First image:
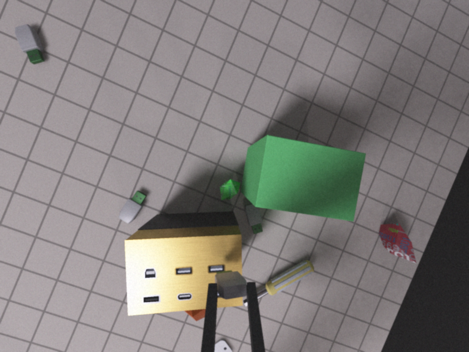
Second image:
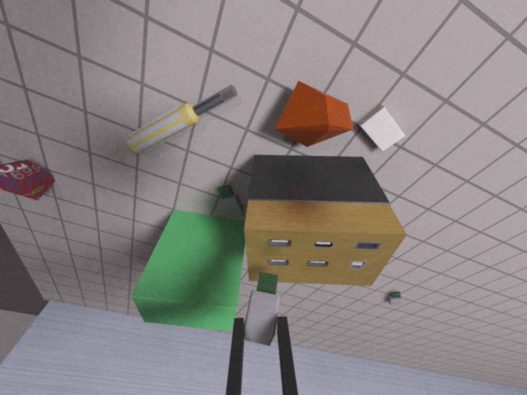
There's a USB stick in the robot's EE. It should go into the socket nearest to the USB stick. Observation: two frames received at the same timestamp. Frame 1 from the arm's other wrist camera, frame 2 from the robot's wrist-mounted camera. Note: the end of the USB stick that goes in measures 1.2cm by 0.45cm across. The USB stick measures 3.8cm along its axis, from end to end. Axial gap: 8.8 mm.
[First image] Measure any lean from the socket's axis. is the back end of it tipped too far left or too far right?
right
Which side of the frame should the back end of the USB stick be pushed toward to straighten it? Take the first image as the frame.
Left
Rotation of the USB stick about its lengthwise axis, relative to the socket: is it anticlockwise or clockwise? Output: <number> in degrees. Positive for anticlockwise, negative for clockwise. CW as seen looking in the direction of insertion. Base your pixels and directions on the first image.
0.0
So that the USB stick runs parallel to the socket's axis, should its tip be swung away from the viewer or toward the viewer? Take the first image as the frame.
Toward
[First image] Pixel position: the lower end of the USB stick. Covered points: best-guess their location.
(224, 274)
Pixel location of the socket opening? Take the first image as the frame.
(216, 268)
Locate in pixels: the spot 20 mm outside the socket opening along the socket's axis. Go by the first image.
(216, 283)
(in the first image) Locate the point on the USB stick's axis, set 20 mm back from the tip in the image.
(229, 282)
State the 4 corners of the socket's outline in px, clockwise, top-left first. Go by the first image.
(208, 266), (224, 265), (224, 271), (208, 272)
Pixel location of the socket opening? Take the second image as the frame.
(278, 262)
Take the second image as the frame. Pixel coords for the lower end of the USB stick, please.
(269, 274)
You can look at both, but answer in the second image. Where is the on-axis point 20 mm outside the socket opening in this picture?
(278, 291)
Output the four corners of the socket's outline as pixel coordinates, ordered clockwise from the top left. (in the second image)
(268, 259), (288, 260), (287, 264), (268, 264)
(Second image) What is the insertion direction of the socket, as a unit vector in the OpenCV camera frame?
[0.04, -0.66, 0.75]
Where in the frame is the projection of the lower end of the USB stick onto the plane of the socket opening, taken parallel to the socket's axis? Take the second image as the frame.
(269, 262)
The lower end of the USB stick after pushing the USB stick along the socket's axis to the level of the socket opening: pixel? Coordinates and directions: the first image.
(223, 268)
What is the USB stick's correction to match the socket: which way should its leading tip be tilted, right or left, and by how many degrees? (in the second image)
Left, 8.8 degrees
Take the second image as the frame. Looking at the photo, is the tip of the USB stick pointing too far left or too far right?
It's pointing too far right.
